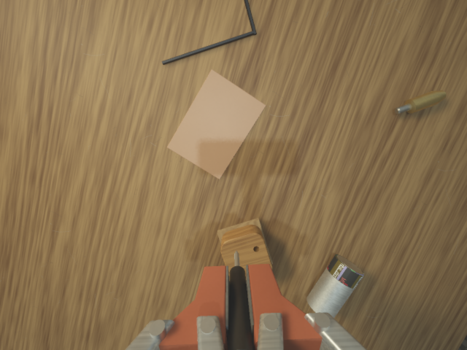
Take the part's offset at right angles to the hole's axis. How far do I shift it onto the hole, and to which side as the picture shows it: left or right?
13 mm to the right
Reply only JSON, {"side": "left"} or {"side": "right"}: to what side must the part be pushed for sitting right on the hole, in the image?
{"side": "right"}
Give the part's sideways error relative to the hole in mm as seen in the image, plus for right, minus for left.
-13 mm
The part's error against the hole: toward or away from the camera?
Toward
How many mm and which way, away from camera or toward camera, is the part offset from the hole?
32 mm toward the camera.
